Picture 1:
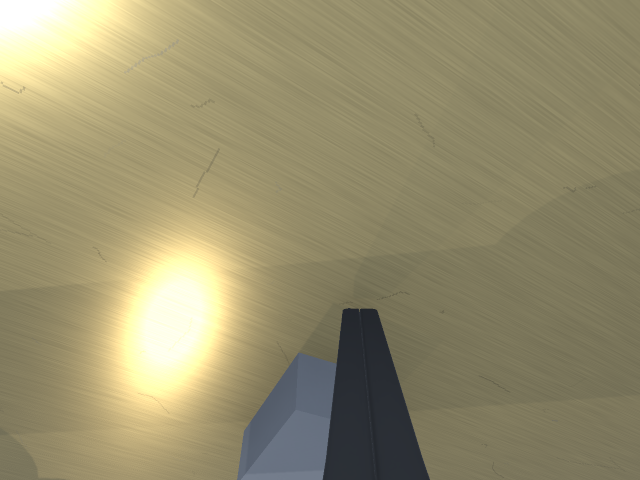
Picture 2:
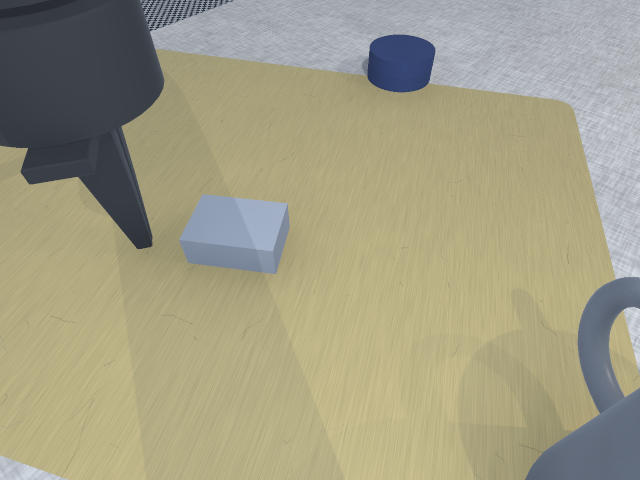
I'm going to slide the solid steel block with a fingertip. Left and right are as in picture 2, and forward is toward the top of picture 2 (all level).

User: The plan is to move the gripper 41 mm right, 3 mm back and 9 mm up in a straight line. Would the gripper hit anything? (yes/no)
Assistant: yes
